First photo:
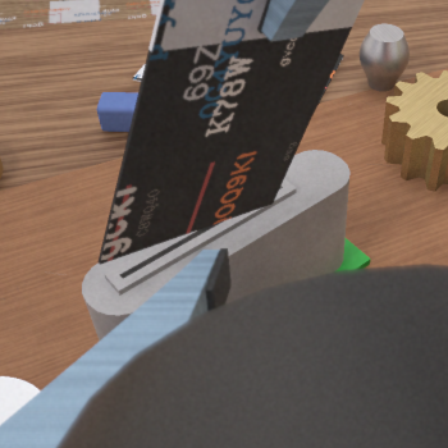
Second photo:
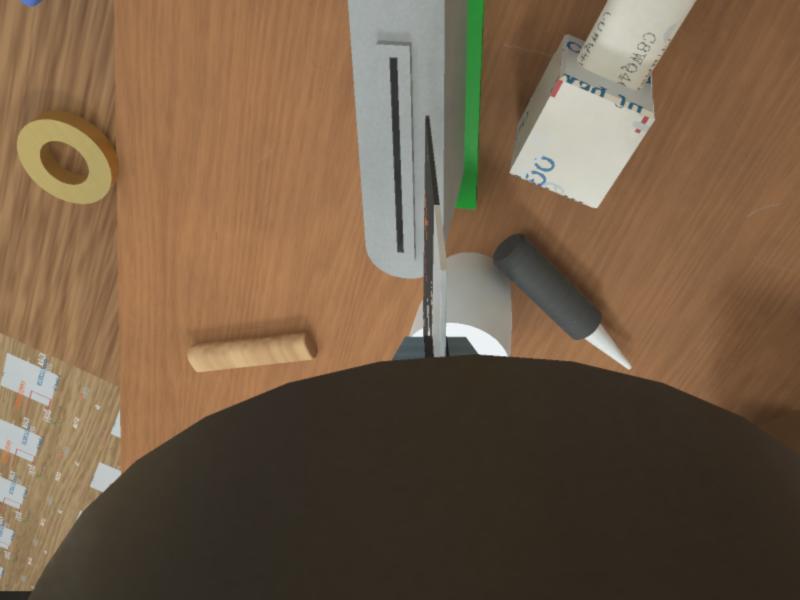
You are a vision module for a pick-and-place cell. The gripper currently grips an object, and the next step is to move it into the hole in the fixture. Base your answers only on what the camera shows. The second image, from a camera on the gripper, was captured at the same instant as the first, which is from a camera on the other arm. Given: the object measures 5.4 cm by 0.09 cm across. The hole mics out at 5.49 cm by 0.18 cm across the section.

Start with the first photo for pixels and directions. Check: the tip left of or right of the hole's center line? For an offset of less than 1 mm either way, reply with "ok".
Left
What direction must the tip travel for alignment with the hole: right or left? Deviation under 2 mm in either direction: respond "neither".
Right
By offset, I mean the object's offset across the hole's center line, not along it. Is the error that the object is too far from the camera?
No
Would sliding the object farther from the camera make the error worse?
No
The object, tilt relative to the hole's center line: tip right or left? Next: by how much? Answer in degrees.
Left, 19°
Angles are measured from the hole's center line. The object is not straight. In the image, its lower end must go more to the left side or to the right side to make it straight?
right
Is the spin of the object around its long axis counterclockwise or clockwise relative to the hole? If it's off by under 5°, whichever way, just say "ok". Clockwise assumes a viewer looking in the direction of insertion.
ok
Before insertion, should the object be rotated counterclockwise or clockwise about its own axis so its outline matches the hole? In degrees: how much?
0°
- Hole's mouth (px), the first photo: (206, 228)
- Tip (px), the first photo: (194, 230)
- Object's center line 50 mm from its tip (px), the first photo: (249, 77)
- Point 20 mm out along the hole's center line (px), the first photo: (199, 177)
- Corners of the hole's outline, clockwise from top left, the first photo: (120, 273), (278, 185), (282, 188), (124, 277)
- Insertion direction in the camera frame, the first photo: [-0.07, 0.69, 0.72]
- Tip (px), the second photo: (425, 228)
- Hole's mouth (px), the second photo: (397, 163)
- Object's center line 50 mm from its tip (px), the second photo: (432, 326)
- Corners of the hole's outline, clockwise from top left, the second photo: (389, 59), (397, 59), (403, 251), (397, 250)
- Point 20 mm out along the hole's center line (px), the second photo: (380, 211)
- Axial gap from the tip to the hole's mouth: 13.1 mm
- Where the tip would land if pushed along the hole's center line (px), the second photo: (434, 197)
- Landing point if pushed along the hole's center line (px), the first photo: (199, 262)
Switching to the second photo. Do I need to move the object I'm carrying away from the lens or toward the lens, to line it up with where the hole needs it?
I need to move it toward the lens.
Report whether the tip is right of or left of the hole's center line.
Right
